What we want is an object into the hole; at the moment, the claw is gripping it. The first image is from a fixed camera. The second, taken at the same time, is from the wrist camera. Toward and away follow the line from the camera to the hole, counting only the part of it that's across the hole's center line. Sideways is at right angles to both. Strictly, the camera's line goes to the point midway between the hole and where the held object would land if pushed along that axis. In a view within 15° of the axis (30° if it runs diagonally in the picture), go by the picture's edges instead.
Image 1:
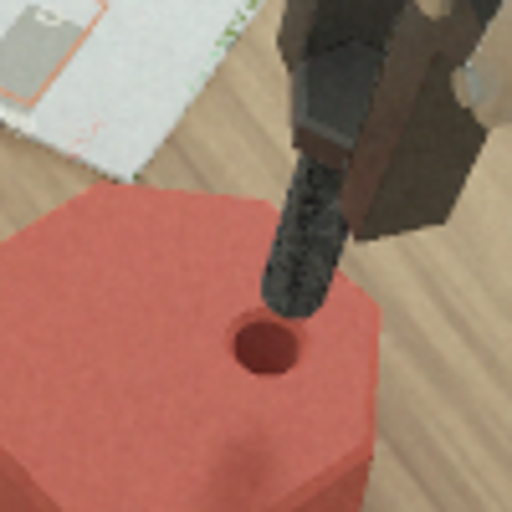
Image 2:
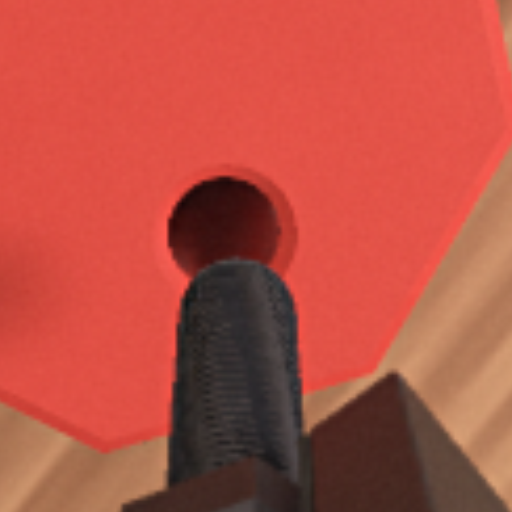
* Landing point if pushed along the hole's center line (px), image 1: x=281, y=352
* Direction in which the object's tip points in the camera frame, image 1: [-0.05, 0.46, 0.89]
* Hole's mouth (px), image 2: x=225, y=237
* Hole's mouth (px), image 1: x=267, y=343
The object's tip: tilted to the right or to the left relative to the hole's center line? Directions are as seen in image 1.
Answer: Left
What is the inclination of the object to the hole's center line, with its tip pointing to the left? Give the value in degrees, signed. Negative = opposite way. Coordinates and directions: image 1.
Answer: 4
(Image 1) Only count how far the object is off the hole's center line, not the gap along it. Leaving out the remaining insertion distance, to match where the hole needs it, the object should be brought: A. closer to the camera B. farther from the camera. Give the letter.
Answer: B
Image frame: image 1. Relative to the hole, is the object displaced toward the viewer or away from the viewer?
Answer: Toward the viewer
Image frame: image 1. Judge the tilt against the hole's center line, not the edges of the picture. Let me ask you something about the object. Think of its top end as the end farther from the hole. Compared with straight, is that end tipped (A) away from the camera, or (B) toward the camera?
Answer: B
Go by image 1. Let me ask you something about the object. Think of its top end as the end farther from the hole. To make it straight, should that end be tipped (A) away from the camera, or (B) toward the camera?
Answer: A
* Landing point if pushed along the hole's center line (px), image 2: x=218, y=265
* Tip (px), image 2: x=237, y=311
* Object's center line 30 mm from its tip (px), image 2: x=236, y=462
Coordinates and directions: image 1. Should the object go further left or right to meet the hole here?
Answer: left
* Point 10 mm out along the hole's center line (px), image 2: x=238, y=265
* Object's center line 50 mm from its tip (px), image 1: x=351, y=112
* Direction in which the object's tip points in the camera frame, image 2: [-0.03, -0.48, 0.88]
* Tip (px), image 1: x=292, y=291
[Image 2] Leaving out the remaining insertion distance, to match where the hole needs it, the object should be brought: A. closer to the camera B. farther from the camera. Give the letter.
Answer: A
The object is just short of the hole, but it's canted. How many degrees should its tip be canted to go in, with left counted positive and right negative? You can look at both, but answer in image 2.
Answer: +8°
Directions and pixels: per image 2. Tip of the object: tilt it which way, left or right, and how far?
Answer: 8° to the left
